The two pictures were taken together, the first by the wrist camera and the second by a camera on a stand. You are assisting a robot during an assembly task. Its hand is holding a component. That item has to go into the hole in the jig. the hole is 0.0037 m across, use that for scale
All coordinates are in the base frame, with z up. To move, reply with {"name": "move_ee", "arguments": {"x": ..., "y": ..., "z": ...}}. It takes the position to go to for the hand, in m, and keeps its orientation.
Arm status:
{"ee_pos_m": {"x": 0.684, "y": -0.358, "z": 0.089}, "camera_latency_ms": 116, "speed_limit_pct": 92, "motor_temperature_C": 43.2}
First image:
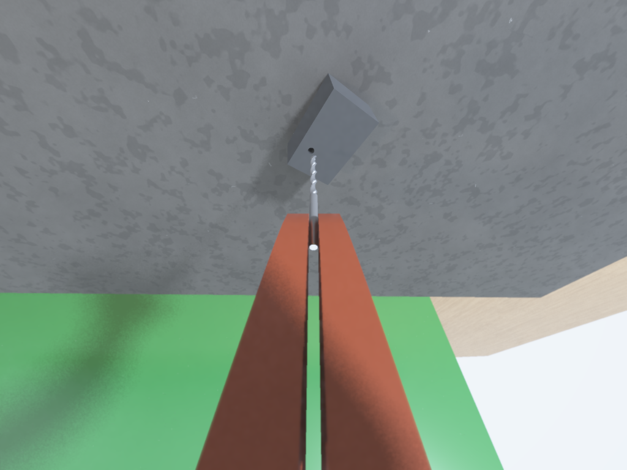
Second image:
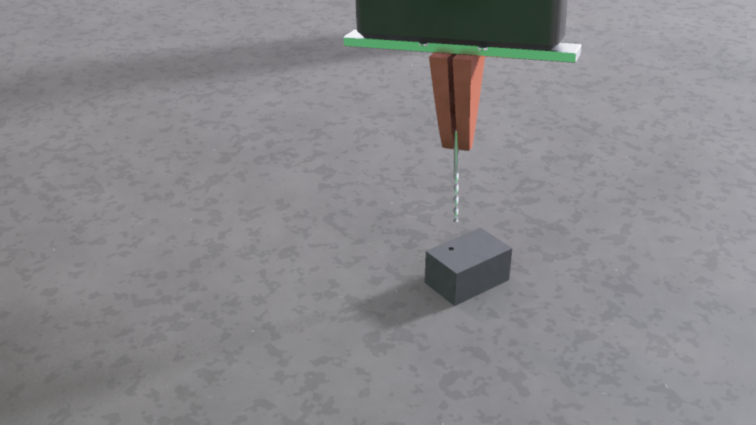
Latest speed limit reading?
92%
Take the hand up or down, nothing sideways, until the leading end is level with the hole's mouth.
{"name": "move_ee", "arguments": {"x": 0.684, "y": -0.358, "z": 0.072}}
